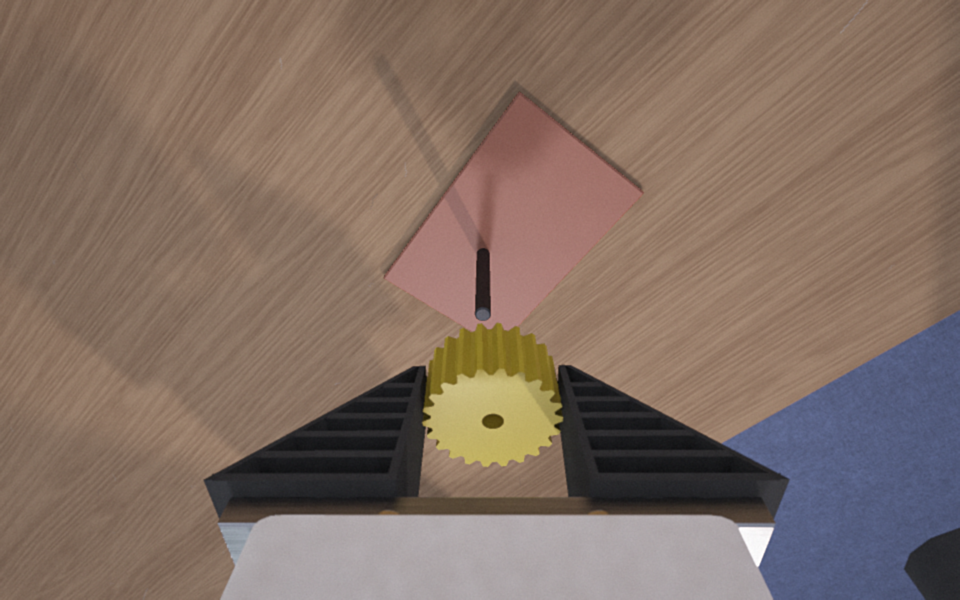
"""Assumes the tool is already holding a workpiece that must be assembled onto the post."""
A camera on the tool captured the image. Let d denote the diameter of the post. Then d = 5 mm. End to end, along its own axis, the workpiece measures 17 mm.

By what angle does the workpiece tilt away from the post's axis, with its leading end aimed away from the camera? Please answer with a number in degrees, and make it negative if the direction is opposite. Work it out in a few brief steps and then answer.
Leading end at (491, 373)
10 mm back along its center line: (492, 401)
If it were straight, that would be at (491, 399)
The difference has a component of 1.4 px further from the camera
At about 3.09 px/mm, that's 1.4 / 3.09 = 0.5 mm
Its rear end leans asin(0.5 / 10) = 3° that way, so its leading end points nearer to the camera
Answer: -3
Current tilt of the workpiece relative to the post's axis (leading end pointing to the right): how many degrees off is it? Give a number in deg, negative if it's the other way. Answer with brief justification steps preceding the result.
Leading end at (491, 373)
10 mm back along its center line: (492, 401)
If it were straight, that would be at (491, 399)
The difference has a component of 0.4 px to the right
At about 4.12 px/mm, that's 0.4 / 4.12 = 0.1 mm
Its rear end leans asin(0.1 / 10) = 1° that way, so its leading end points to the left
Answer: -1
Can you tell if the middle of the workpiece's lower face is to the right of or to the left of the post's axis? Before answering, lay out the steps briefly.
Leading end at (491, 373), post at (482, 315)
Gap along the axis ≈ 27.3 mm
Pushed straight on, it lands at (490, 315)
Its miss has a component of 7.5 px to the right
Scale that way ≈ 3.29 px/mm
Offset = 7.5 / 3.29 = 2.3 mm
Answer: right
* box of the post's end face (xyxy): [476, 309, 489, 320]
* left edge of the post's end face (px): (476, 315)
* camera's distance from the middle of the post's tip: 15.7 cm
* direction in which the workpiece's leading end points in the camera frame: [0.00, -0.56, 0.83]
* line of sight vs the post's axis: 33°
